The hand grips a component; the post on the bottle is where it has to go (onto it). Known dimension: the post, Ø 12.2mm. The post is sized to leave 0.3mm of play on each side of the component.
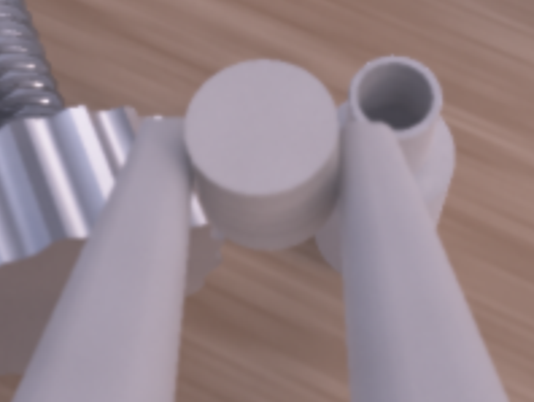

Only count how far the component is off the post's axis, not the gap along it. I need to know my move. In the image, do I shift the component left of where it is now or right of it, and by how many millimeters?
Right of it, 15 mm
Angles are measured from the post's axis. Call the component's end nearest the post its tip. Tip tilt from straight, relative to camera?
3° toward the camera.
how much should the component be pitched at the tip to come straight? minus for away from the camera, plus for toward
-3°
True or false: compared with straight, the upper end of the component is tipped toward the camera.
False
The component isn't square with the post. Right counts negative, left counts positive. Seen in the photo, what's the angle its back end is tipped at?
3°
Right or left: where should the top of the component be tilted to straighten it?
right
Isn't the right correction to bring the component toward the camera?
No
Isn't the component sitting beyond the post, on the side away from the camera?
No
